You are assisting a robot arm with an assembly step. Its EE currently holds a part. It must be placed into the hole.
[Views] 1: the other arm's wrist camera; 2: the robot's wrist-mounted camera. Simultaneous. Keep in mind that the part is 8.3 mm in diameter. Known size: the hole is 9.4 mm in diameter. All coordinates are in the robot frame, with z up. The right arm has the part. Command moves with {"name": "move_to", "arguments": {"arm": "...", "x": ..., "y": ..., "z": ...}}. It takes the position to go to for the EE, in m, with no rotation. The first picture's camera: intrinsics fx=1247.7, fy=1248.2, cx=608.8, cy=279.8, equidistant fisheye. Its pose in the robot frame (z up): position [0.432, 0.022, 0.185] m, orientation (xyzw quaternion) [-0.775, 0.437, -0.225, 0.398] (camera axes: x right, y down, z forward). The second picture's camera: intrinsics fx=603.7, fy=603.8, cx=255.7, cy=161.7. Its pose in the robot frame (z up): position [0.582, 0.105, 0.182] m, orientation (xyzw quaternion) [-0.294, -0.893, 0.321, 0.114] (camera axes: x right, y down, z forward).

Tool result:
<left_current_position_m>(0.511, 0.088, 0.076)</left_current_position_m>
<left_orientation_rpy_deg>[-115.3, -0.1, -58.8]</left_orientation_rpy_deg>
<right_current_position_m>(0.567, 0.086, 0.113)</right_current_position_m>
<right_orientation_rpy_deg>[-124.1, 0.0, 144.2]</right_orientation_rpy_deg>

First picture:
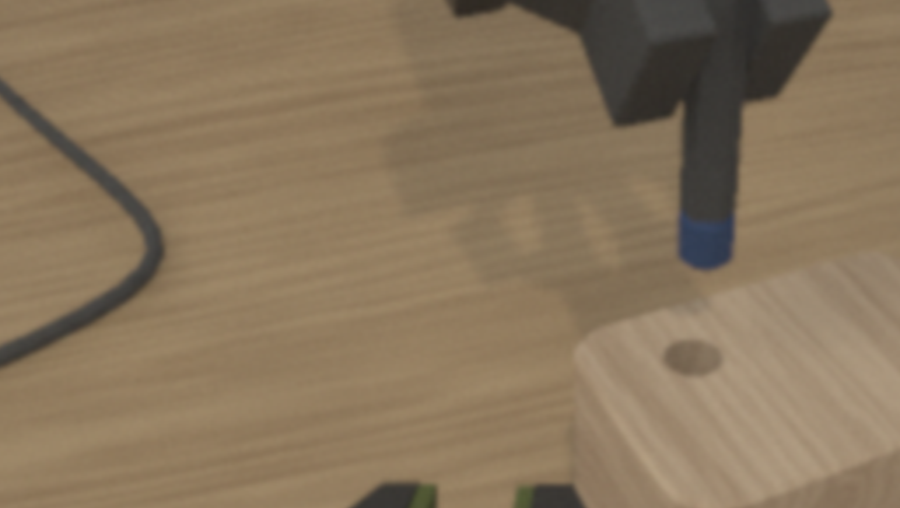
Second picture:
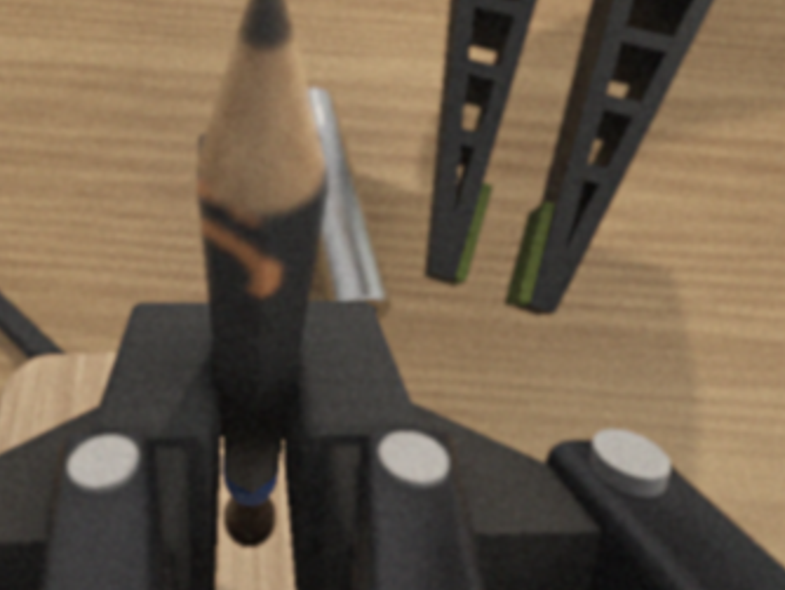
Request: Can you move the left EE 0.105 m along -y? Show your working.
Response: Now at (0.511, 0.088, 0.076)
Move by (0.000, -0.105, 0.000)
x: 0.511 + 0.000 = 0.511
y: 0.088 - 0.105 = -0.017
z: 0.076 + 0.000 = 0.076
So: {"name": "move_to", "arguments": {"arm": "left", "x": 0.511, "y": -0.017, "z": 0.076}}
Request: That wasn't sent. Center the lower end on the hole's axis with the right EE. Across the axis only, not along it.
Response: {"name": "move_to", "arguments": {"arm": "right", "x": 0.568, "y": 0.088, "z": 0.113}}
